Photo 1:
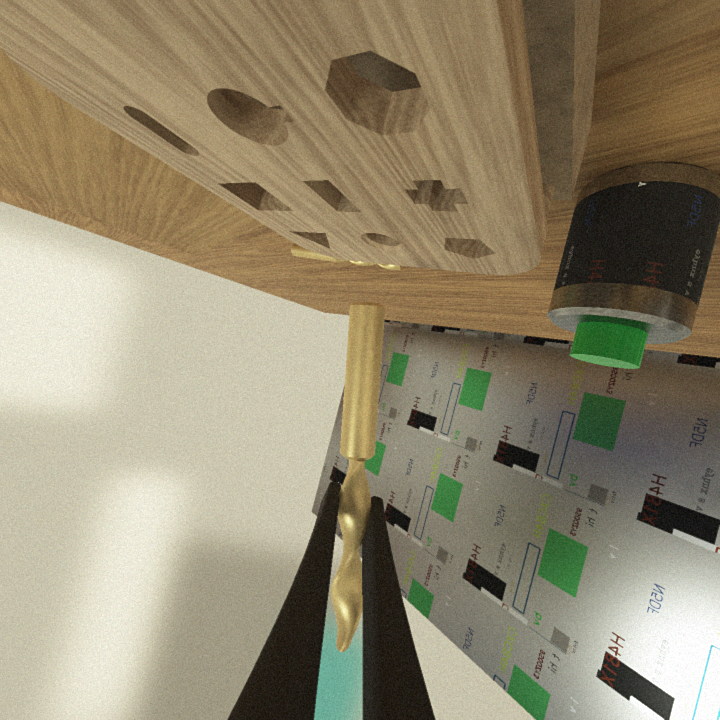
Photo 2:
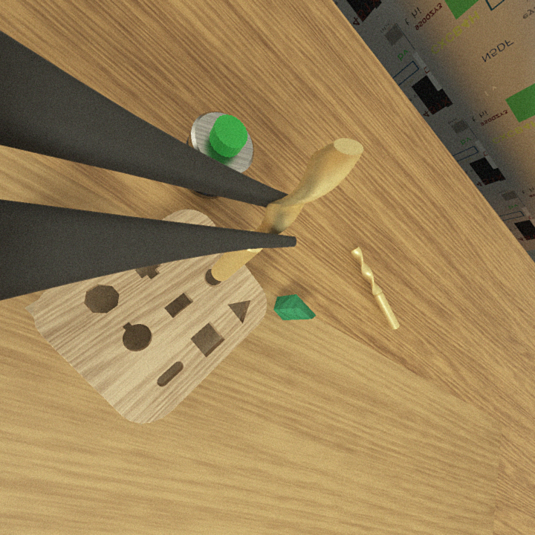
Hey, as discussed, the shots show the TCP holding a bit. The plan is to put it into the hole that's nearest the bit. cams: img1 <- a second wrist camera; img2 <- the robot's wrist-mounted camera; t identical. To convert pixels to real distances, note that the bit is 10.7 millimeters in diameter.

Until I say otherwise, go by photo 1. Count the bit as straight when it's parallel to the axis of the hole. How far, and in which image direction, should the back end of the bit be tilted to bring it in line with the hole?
11° to the left

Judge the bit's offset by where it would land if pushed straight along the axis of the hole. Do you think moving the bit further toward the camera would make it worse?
Yes

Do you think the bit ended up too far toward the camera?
Yes

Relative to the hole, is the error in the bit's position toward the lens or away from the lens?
Toward the lens
